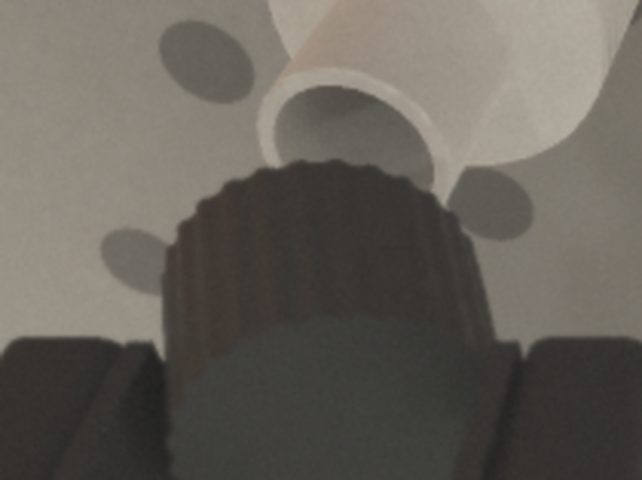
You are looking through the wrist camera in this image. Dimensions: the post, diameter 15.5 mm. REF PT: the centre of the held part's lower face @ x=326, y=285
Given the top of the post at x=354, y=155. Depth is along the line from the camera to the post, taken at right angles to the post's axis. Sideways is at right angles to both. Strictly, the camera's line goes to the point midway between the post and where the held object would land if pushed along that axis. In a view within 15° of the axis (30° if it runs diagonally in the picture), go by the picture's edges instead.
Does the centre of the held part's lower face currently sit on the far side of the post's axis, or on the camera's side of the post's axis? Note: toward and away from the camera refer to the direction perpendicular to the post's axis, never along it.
Camera's side
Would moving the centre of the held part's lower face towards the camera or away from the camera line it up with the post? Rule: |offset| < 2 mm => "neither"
Away
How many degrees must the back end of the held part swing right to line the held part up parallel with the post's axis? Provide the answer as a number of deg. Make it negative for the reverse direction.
-20
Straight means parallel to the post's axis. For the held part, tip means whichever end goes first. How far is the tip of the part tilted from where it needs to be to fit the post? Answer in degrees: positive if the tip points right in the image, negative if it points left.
-20°
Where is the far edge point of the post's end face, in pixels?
x=318, y=217
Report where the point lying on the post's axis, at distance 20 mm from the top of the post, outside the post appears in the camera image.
x=259, y=311
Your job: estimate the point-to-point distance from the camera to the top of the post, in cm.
14.1 cm
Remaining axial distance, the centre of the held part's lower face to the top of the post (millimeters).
17.5 mm
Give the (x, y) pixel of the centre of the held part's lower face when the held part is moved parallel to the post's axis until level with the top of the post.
x=403, y=150
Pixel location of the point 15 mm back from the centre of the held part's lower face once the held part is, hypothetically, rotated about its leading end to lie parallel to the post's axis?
x=246, y=425
